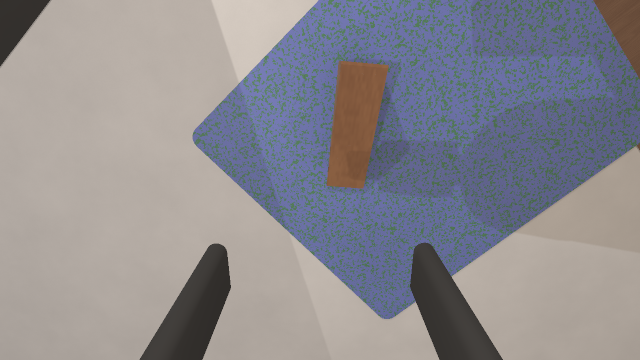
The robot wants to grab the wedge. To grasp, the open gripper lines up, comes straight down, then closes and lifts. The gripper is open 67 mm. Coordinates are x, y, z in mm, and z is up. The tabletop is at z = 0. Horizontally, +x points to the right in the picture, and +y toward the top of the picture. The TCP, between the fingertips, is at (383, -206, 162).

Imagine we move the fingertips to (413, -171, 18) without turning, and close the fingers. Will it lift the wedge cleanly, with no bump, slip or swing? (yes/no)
yes
